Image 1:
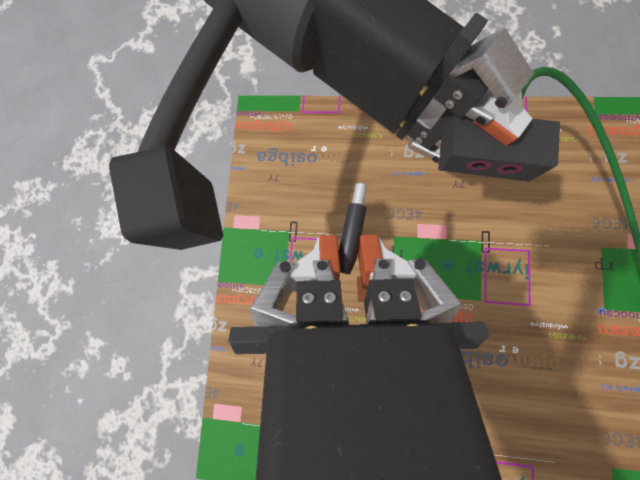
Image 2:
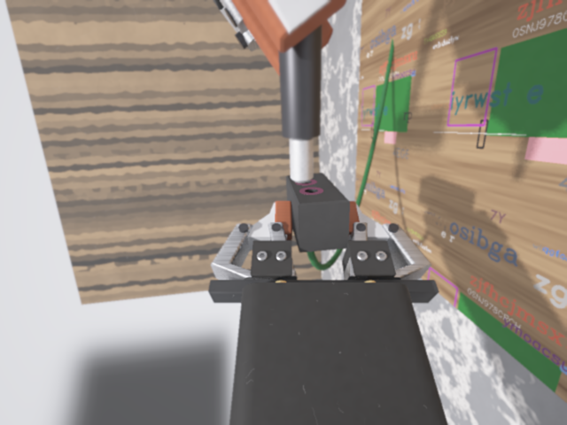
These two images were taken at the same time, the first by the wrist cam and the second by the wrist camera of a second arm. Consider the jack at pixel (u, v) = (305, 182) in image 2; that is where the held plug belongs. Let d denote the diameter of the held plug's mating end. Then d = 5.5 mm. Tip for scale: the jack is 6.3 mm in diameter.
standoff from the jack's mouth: 22 mm
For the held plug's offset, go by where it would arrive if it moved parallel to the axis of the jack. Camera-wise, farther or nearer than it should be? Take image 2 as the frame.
Nearer
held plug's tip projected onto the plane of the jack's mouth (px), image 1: (368, 140)
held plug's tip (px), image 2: (301, 180)
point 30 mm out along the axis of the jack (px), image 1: (505, 227)
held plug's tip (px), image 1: (361, 183)
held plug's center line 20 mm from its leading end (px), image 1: (353, 224)
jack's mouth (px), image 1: (509, 169)
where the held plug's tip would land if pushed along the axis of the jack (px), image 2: (303, 256)
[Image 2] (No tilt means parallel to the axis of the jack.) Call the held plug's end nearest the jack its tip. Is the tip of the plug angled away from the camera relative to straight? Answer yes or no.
yes
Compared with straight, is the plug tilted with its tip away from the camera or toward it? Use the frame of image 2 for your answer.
It's tilted with its tip away from the camera.
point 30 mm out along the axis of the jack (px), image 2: (304, 121)
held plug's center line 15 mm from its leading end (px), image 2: (300, 116)
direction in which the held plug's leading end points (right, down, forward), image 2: [0.04, 0.90, 0.43]
